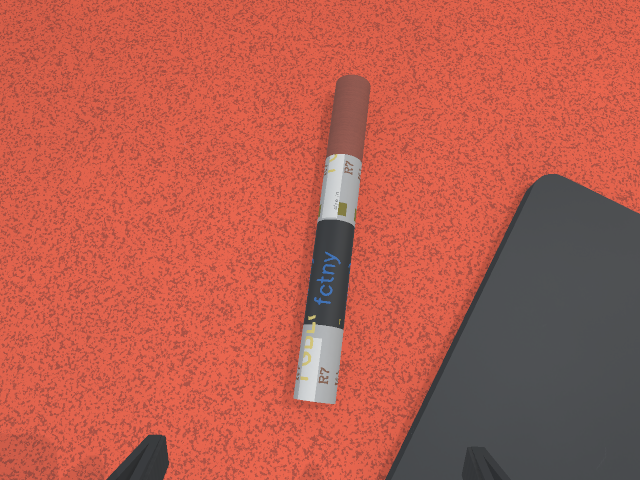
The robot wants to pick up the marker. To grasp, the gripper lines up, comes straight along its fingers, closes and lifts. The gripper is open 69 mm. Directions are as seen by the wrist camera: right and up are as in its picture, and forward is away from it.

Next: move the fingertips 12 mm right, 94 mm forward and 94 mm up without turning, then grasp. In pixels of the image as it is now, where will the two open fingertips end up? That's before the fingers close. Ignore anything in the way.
(267, 136) and (425, 141)

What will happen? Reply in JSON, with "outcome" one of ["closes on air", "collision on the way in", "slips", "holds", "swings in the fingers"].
{"outcome": "holds"}
